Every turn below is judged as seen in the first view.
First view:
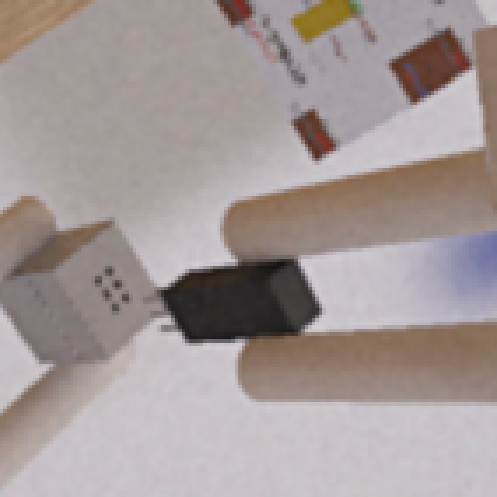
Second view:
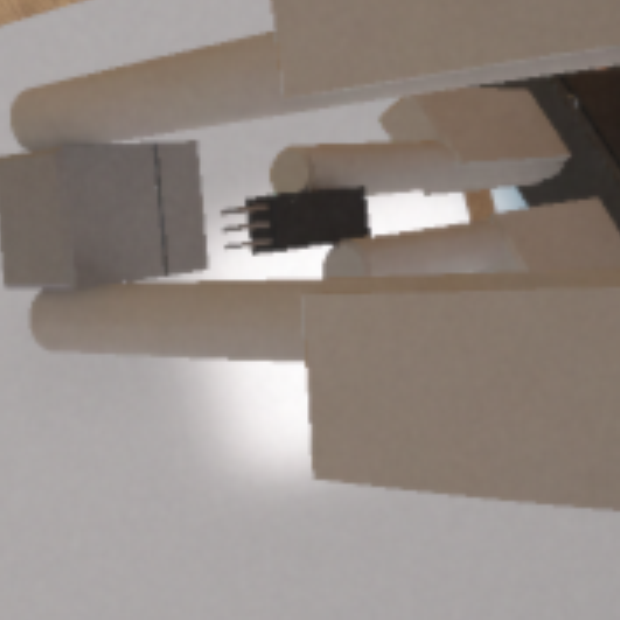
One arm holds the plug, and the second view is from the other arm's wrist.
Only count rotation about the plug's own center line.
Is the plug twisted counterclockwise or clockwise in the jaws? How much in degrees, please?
28° counterclockwise
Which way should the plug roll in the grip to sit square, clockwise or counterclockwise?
Clockwise
